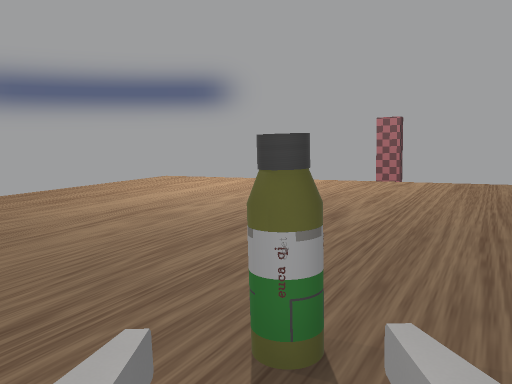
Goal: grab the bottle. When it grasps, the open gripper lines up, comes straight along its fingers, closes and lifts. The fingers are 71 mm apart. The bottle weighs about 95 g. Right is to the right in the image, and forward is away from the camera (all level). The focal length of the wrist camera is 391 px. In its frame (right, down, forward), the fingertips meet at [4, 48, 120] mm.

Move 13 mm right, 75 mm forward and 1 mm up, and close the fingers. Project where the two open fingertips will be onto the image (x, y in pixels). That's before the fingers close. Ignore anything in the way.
[217, 268] and [361, 264]

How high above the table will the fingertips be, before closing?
55 mm

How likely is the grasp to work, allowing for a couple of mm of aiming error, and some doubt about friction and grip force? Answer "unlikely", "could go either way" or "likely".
unlikely

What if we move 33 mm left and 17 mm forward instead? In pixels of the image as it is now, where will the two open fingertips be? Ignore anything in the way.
[72, 327] and [274, 323]
